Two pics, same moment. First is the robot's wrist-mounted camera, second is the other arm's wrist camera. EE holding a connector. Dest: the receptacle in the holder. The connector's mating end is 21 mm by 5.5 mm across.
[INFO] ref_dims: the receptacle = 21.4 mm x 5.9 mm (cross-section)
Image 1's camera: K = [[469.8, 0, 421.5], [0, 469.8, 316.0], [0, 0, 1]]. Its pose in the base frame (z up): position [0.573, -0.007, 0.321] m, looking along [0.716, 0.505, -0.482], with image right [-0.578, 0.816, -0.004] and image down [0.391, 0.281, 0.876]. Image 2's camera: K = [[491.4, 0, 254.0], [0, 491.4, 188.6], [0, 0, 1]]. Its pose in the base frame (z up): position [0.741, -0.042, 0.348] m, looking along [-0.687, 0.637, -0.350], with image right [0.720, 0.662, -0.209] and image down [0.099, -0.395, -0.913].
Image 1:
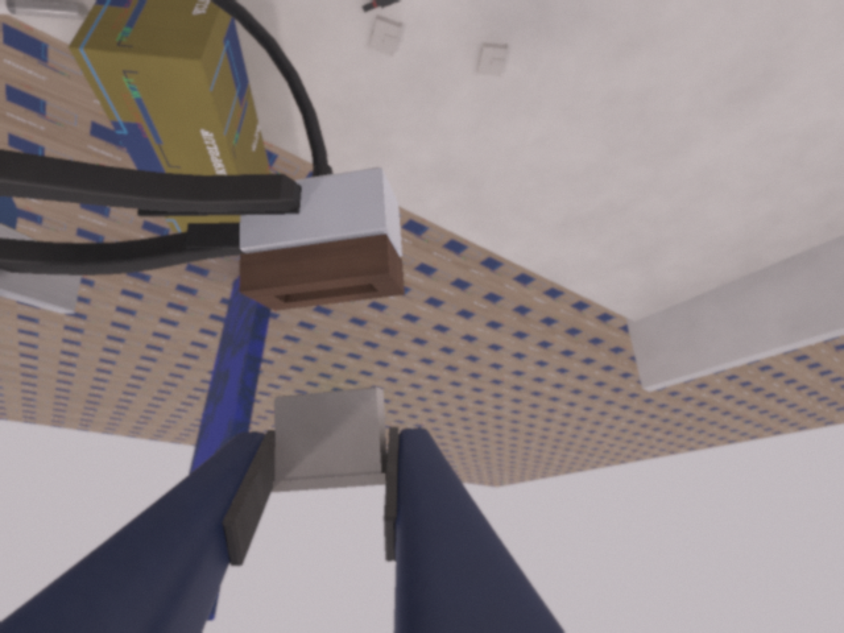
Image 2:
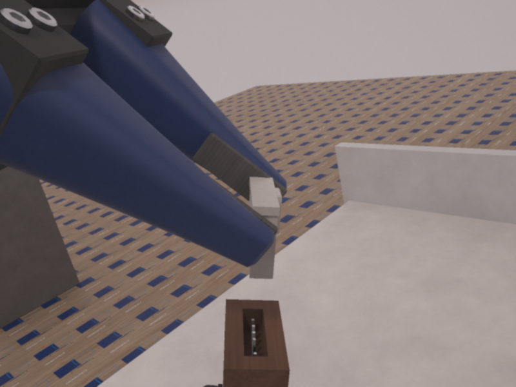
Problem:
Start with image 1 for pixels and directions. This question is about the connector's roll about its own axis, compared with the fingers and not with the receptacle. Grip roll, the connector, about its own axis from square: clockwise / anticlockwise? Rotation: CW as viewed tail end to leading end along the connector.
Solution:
anticlockwise
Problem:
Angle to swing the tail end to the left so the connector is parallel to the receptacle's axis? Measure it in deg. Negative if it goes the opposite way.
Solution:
0
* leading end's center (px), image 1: (329, 392)
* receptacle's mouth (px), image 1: (326, 293)
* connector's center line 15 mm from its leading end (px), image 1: (332, 470)
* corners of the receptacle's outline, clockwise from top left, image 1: (272, 296), (371, 283), (378, 291), (285, 303)
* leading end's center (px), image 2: (258, 259)
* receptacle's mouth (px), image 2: (254, 330)
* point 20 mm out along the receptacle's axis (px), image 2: (258, 262)
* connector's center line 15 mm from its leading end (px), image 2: (262, 203)
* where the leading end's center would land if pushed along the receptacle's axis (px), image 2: (254, 330)
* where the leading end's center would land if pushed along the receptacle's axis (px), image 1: (326, 293)
